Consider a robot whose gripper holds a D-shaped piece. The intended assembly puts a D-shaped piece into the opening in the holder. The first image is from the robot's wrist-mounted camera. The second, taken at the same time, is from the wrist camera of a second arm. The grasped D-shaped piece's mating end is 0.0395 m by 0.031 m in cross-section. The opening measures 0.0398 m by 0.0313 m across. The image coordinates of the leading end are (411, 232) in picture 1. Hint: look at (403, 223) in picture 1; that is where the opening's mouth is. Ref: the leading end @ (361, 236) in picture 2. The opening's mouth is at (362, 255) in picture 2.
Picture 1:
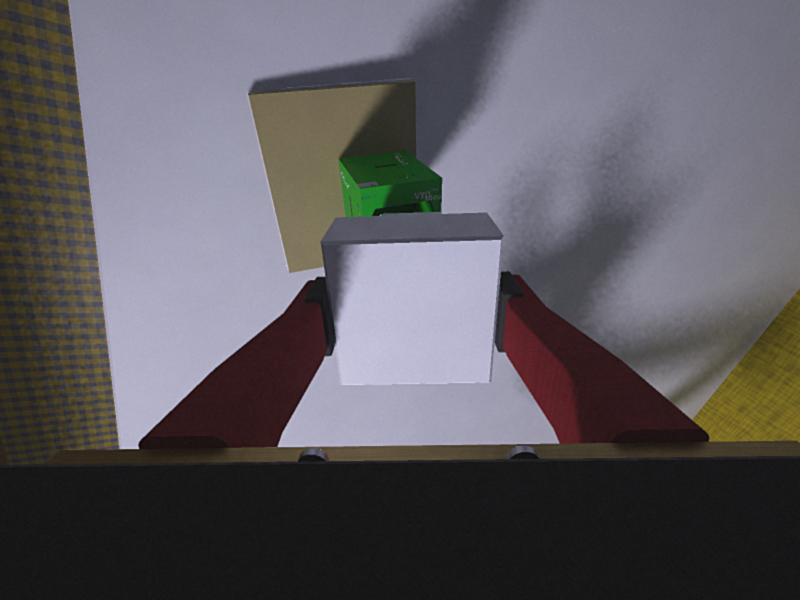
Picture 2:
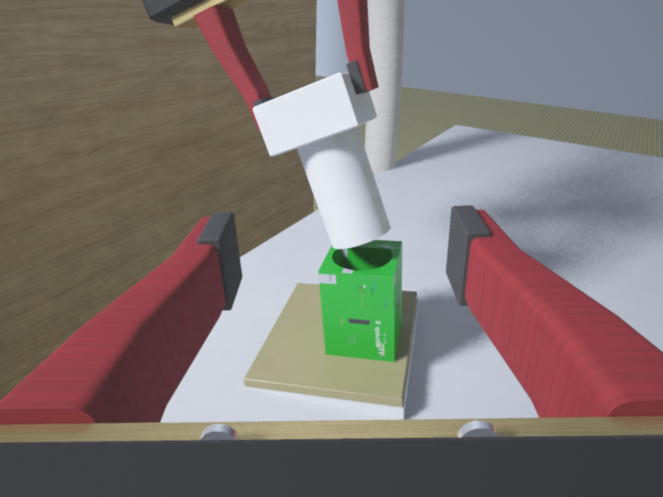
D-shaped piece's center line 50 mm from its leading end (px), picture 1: (412, 266)
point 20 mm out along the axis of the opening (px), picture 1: (414, 237)
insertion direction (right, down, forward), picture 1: [-0.30, -0.53, 0.79]
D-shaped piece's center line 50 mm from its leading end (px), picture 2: (335, 162)
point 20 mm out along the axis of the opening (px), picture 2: (361, 227)
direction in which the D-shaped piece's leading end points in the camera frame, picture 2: [0.33, 0.92, 0.22]
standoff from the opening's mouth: 13.9 mm
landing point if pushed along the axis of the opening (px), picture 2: (362, 255)
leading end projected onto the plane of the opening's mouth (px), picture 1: (403, 223)
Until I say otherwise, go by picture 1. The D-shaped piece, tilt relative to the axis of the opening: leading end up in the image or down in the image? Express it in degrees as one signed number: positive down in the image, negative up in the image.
7
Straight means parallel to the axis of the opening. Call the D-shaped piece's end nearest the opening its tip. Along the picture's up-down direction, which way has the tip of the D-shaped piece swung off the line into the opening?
Downward
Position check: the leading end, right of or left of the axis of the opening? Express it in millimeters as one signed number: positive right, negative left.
0.0
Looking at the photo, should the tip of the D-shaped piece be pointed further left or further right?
It should be pointed further left.
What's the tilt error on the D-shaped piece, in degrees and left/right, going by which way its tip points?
18° right
